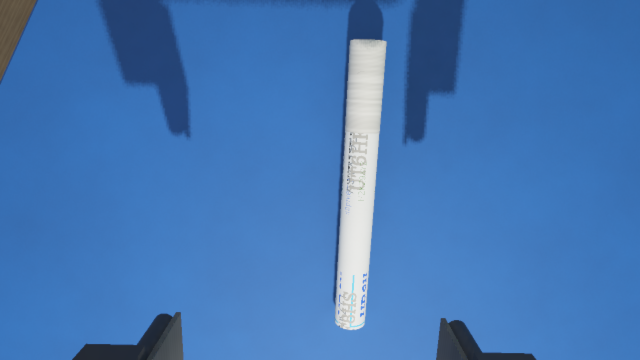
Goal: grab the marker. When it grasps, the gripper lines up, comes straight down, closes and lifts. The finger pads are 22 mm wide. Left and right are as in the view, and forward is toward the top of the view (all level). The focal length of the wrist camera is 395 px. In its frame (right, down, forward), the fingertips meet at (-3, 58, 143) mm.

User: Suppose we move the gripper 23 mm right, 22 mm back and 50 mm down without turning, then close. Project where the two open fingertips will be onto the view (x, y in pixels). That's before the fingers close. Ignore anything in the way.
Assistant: (266, 314) and (451, 318)

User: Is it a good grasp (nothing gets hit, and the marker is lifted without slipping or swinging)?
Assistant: No.
